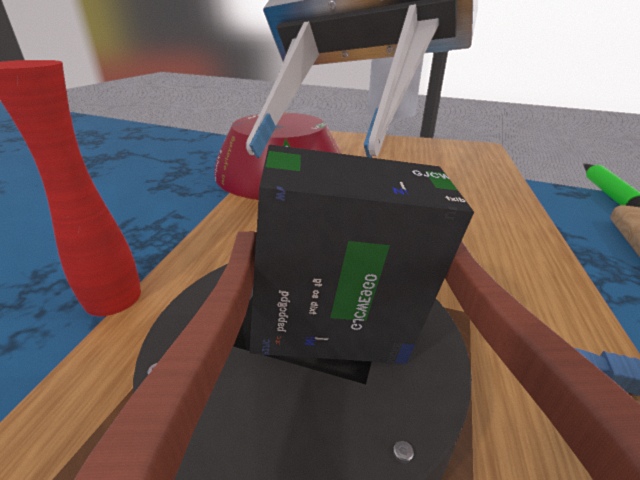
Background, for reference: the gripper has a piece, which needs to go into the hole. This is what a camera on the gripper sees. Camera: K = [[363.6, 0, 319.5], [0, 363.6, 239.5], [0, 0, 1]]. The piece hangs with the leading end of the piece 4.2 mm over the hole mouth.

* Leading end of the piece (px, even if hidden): (327,328)
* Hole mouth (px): (302,332)
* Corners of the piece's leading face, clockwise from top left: (259,297), (389,307), (404,363), (251,353)
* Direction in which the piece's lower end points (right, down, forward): [-0.15, 0.82, 0.56]
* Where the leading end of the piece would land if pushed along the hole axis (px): (327,336)

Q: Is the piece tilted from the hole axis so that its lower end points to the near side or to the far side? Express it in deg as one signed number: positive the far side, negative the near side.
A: +2.1

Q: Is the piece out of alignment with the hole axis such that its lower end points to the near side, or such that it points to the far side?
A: Far side

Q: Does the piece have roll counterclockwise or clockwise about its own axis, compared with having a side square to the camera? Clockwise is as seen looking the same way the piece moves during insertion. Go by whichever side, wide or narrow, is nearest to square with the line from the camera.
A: Counterclockwise

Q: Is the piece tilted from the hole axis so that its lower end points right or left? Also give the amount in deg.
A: 7.8 deg left

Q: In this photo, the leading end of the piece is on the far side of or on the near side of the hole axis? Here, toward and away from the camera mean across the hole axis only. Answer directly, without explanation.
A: Near side

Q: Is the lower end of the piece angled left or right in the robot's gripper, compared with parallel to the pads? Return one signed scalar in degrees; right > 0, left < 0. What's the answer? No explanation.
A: -7.7

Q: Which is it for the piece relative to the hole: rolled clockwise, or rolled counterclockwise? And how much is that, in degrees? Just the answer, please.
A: 20.7 deg counterclockwise
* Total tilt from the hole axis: 8.1 deg
